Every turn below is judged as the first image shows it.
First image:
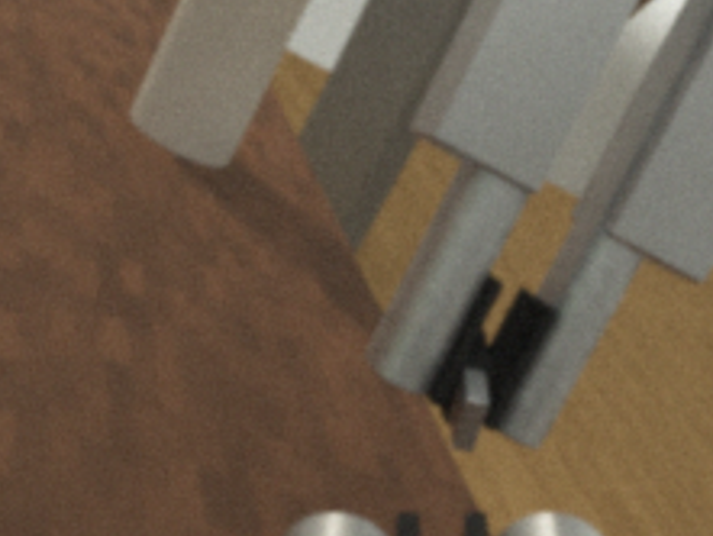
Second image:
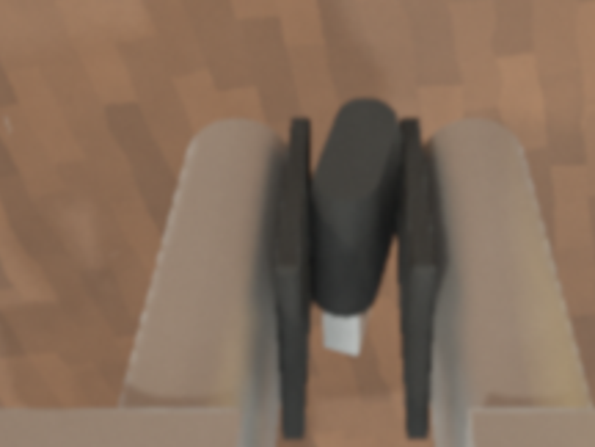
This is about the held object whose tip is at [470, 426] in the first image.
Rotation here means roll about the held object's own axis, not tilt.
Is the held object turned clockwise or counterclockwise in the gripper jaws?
Counterclockwise

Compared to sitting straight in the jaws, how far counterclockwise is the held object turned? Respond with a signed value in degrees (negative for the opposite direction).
16
